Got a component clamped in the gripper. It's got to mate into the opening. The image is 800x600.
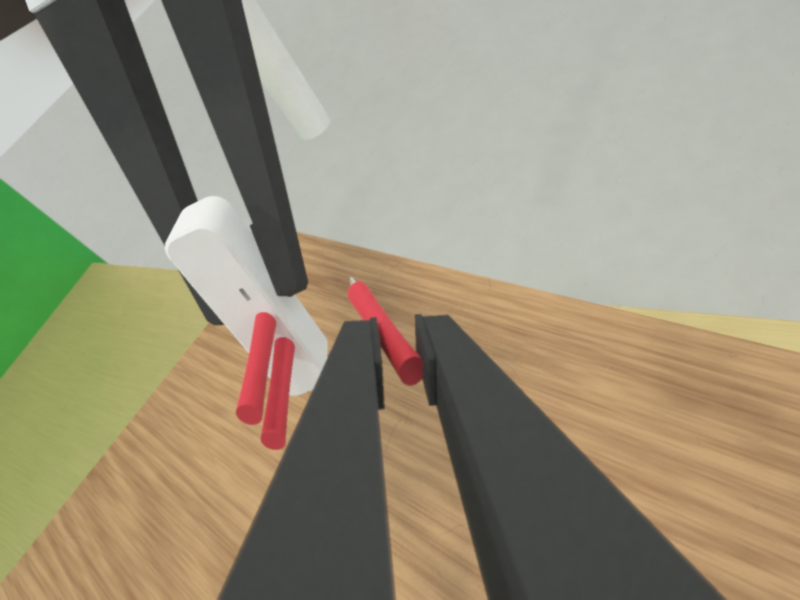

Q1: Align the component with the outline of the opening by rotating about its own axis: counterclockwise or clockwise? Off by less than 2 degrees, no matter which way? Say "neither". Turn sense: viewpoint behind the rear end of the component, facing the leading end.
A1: counterclockwise
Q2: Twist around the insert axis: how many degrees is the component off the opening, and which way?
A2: 20°, clockwise
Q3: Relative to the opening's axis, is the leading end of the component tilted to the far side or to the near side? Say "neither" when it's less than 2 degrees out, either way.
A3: far side
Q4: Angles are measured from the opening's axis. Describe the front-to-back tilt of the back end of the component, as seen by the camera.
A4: Leaning toward the camera
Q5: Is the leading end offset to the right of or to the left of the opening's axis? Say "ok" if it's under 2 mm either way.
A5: right
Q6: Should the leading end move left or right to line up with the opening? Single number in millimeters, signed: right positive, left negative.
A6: -25
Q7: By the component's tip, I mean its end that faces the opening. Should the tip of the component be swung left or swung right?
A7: It should be swung right.
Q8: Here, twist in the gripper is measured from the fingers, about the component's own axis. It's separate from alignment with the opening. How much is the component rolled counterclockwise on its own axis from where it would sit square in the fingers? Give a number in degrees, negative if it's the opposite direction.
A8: 5
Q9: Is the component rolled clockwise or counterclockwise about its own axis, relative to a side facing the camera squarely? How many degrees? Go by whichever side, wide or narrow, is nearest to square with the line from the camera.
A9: clockwise, 22 degrees
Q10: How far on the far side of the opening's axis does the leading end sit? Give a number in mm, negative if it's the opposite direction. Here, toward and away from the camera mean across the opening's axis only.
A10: -11
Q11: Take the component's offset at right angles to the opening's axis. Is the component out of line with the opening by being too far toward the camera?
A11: Yes
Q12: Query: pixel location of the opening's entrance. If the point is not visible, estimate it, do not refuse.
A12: (245, 295)
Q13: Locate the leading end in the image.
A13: (352, 284)
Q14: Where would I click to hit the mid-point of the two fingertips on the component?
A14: (396, 336)
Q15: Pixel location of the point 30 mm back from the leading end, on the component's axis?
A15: (396, 348)
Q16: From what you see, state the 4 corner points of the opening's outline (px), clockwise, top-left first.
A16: (238, 289), (242, 287), (252, 300), (248, 302)
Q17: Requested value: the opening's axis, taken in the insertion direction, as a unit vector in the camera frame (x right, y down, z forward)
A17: [-0.08, -0.57, 0.82]
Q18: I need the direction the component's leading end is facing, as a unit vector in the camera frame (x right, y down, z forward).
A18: [-0.35, -0.44, 0.83]
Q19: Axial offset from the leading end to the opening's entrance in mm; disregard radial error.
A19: 7 mm
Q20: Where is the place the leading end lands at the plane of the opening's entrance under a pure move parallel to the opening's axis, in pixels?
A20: (351, 269)
